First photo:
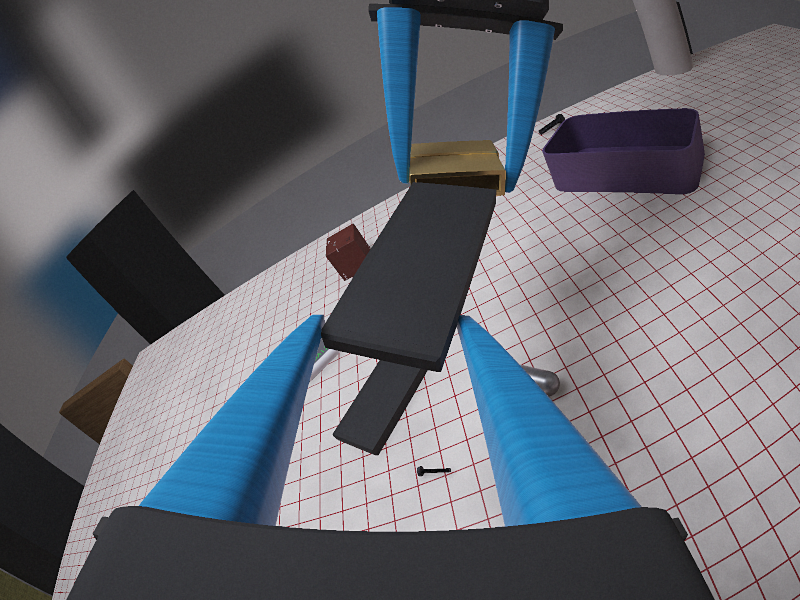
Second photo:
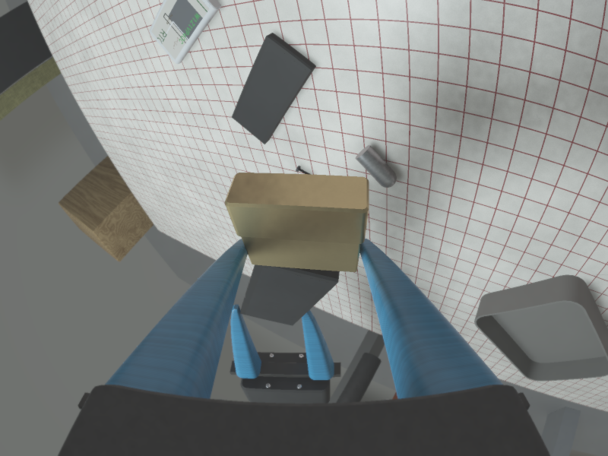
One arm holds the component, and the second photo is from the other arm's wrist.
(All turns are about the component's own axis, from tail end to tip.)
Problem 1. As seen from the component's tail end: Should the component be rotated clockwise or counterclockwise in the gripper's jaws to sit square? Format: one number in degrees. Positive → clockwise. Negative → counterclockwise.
8

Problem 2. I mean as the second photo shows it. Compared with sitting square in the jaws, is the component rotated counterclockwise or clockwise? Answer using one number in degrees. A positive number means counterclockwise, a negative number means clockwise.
-8

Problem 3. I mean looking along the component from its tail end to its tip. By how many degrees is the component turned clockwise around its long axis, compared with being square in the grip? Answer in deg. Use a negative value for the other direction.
-8
